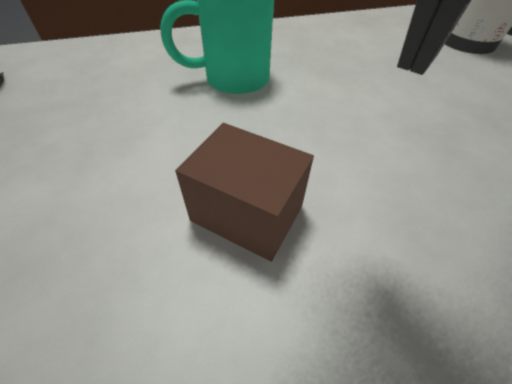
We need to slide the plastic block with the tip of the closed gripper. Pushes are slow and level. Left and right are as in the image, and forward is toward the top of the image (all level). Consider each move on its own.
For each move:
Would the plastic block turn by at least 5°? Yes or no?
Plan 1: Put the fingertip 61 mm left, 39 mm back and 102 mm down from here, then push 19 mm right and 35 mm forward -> Yes
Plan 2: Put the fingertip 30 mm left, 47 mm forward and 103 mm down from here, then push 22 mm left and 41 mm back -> Yes
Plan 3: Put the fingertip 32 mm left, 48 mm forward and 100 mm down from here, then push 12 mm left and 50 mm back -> Yes
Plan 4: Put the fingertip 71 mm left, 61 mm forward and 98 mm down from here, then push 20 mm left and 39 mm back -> Yes
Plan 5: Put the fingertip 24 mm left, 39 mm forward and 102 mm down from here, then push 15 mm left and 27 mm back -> Yes
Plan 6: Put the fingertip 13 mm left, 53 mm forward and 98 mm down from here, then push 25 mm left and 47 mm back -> Yes
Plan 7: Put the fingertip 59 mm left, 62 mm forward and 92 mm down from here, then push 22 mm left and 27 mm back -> Yes
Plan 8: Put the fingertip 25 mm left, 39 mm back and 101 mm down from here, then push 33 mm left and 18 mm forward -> Yes
